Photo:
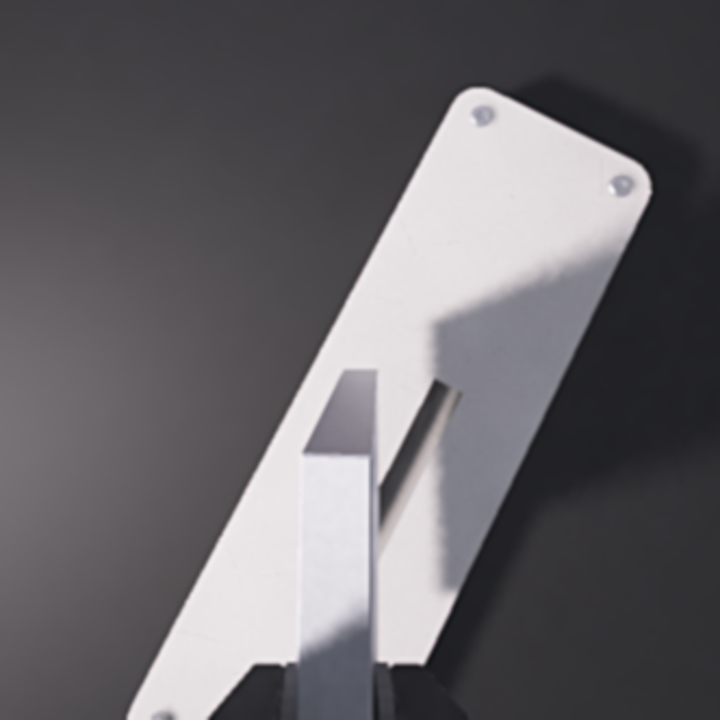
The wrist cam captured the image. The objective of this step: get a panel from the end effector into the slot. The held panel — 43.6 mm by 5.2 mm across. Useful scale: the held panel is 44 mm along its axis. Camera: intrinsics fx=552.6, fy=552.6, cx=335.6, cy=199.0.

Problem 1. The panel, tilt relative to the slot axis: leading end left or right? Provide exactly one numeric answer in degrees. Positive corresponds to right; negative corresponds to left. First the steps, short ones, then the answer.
Leading end at (360, 524)
30 mm back along its center line: (346, 661)
If it were straight, that would be at (361, 671)
The difference has a component of 14.6 px left
At about 10.9 px/mm, that's 14.6 / 10.9 = 1.3 mm
Its back end leans asin(1.3 / 30) = 2° that way, so its leading end points right
So: 2
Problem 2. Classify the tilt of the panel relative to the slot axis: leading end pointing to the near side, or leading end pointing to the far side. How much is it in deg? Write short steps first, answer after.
Leading end at (360, 524)
30 mm back along its center line: (346, 661)
If it were straight, that would be at (361, 671)
The difference has a component of 9.8 px to the near side
At about 12.07 px/mm, that's 9.8 / 12.07 = 0.8 mm
Its back end leans asin(0.8 / 30) = 2° that way, so its leading end points to the far side
So: 2 degrees to the far side
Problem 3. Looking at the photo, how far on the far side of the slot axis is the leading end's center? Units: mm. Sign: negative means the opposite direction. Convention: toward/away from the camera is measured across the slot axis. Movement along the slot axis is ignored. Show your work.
Leading end at (360, 524), slot at (389, 502)
Gap along the axis ≈ 14.8 mm
Pushed straight in, it lands at (359, 485)
Its miss has a component of 18.8 px to the near side
Scale that way ≈ 6.21 px/mm
Offset = 18.8 / 6.21 = 3.0 mm
So: -3.0
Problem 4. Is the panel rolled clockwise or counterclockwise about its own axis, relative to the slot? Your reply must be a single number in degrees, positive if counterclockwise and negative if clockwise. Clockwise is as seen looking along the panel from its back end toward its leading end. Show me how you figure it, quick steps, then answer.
Across its leading end, its midline runs from (342, 523) to (378, 525)
Matched to the slot, that would run from (344, 514) to (376, 534)
So it's rolled about 28° counterclockwise
So: 28
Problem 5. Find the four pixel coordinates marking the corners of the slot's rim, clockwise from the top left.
(434, 377), (463, 393), (342, 634), (313, 615)
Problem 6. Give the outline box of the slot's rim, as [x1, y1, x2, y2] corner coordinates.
[313, 377, 463, 634]
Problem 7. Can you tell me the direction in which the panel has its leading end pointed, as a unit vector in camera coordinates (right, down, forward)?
[0.09, 0.16, 0.98]
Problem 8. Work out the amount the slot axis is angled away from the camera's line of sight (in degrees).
21
